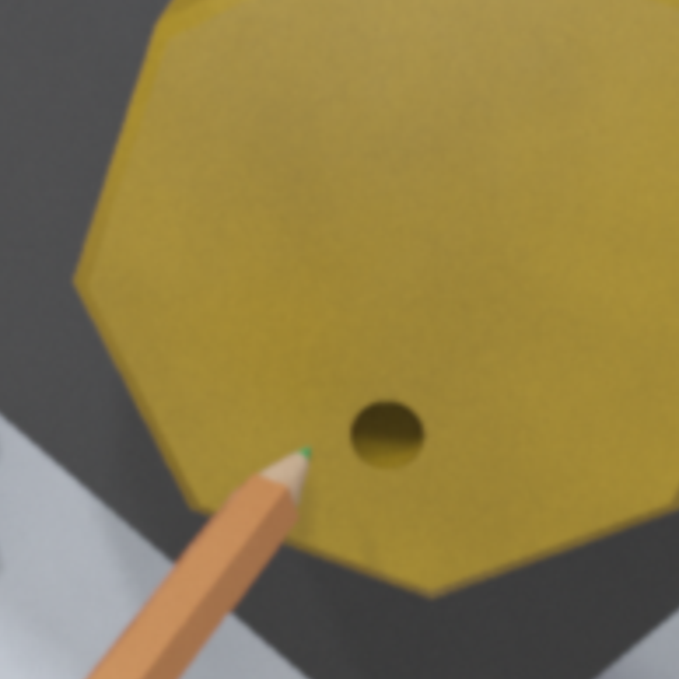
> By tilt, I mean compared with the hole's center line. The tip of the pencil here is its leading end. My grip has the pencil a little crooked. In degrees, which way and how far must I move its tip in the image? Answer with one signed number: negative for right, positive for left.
14°
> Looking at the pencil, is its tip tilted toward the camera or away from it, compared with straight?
toward
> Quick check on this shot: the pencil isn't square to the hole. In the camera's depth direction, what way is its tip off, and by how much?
Toward the camera, 8°
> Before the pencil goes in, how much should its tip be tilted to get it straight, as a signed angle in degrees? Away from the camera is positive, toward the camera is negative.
+8°
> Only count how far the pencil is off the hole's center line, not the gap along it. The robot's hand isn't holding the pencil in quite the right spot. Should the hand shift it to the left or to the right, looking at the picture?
It should shift it to the right.
